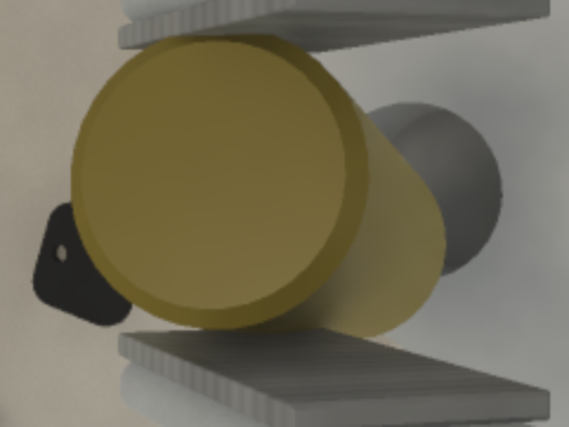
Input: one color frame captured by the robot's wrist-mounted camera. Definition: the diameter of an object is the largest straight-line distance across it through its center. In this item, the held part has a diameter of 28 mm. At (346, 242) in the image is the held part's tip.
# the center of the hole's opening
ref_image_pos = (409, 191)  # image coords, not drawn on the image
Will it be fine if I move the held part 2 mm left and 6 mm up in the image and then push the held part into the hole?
No. Tilt the held part's tail end 6.6° left and 7.7° down in the image, pivoting on its tip. Then make that move, and guide it straight in.

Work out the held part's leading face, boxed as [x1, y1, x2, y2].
[262, 159, 433, 327]

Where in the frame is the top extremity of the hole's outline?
(409, 102)

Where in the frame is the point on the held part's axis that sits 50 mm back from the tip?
(276, 207)

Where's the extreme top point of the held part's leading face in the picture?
(347, 159)

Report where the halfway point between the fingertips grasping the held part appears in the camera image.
(218, 190)

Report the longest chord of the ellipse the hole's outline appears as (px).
181 px

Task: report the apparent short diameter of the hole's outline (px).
178 px

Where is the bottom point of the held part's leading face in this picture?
(344, 327)

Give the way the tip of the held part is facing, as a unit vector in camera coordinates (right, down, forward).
[0.35, 0.14, 0.92]

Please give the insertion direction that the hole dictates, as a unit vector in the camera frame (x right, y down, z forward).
[0.46, 0.01, 0.89]

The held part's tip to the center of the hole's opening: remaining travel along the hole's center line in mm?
Unclear from nearly end-on: roughly 31 to 57 mm. A look from the side would help.

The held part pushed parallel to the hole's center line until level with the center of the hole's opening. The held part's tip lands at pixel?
(418, 229)
